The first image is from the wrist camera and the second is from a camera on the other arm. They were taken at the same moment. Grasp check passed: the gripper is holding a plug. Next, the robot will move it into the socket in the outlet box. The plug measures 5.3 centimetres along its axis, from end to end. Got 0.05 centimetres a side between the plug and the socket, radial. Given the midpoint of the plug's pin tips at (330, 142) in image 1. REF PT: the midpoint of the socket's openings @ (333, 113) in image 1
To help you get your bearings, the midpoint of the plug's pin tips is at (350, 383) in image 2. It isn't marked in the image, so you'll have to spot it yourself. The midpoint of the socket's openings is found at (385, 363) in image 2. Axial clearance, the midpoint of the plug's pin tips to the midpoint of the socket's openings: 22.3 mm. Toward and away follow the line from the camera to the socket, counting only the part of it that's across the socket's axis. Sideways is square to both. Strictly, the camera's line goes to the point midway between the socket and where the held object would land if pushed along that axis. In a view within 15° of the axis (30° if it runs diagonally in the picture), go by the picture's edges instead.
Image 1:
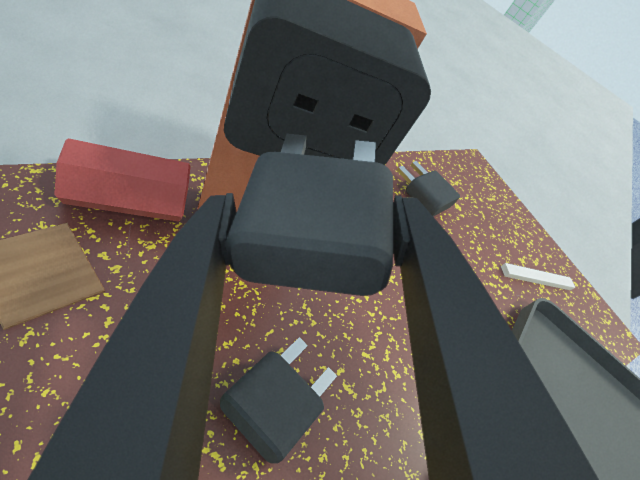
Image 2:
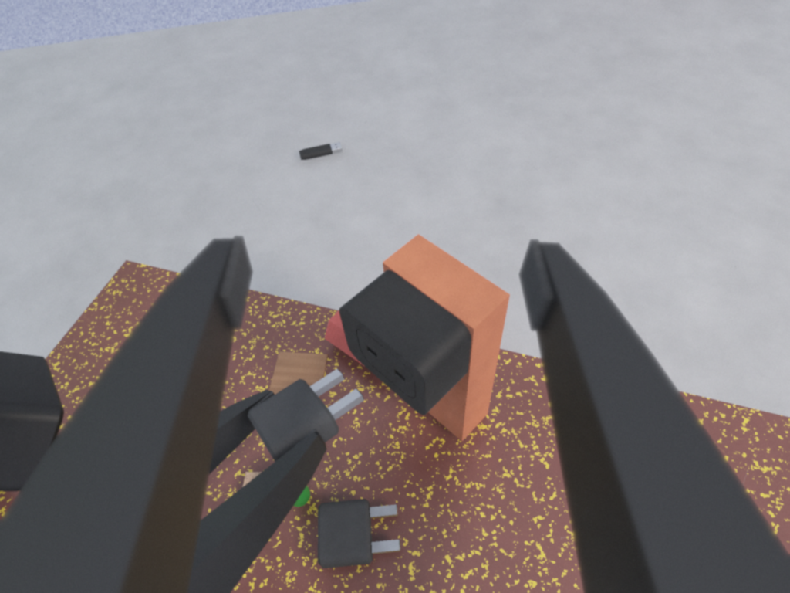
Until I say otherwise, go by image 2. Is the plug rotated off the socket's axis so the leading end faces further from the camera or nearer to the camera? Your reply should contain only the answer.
Nearer
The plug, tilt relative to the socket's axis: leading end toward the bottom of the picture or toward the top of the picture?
Down
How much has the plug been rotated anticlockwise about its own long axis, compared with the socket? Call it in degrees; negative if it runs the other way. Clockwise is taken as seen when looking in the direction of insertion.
+21
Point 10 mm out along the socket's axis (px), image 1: (334, 130)
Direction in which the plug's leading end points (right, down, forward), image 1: [0.12, -0.73, 0.67]
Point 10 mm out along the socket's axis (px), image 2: (372, 375)
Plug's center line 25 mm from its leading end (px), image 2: (310, 410)
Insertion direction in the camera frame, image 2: [0.70, -0.59, 0.39]
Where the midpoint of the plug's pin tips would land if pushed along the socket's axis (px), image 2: (380, 356)
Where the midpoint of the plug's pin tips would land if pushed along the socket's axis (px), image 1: (328, 103)
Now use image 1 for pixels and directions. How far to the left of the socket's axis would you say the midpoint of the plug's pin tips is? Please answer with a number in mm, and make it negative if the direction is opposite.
+1.6
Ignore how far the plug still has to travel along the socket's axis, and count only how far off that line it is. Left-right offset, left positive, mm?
1.6 mm
